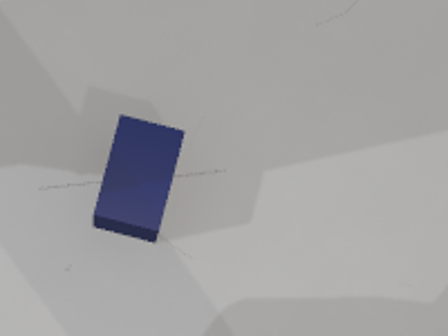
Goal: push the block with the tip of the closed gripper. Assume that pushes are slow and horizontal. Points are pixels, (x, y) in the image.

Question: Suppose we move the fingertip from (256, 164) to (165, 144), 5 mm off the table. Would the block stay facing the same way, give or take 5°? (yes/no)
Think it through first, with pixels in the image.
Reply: In the image, it goes mostly left.
The center of mass is at (138, 179).
The push's line passes above the center of mass.
Pushing left, above the center of mass, turns it counterclockwise.
Answer: no
